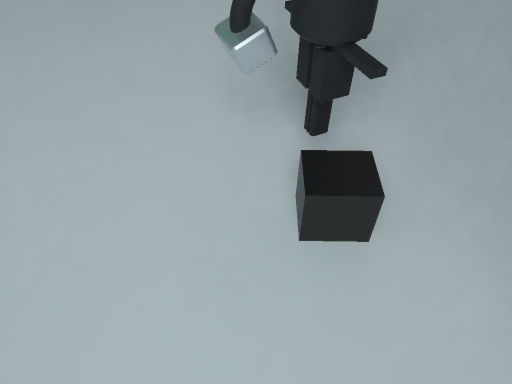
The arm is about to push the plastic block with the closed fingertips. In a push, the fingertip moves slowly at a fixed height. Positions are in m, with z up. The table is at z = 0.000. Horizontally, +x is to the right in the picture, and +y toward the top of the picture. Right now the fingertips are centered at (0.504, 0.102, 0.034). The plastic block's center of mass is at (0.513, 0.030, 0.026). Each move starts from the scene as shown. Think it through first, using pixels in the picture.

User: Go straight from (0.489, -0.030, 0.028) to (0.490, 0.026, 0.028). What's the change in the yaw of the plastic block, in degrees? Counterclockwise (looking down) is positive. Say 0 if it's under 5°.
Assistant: Center of mass: (335, 196)
Path: (312, 260) to (306, 198)
Looking along the push, its line passes 0.023 m left of the center of mass.
Pushing on the left turns it clockwise.
Answer: -32

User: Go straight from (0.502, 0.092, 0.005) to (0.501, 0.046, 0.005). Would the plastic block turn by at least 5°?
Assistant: Center of mass: (335, 196)
Path: (310, 162) to (314, 199)
Looking along the push, its line passes 0.012 m right of the center of mass.
Pushing on the right turns it counterclockwise.
Answer: Yes

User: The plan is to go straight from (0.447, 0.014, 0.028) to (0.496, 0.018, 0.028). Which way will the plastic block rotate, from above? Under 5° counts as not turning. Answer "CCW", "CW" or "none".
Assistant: Center of mass: (335, 196)
Path: (249, 210) to (315, 207)
Looking along the push, its line passes 0.012 m right of the center of mass.
Pushing on the right turns it counterclockwise.
Answer: CCW
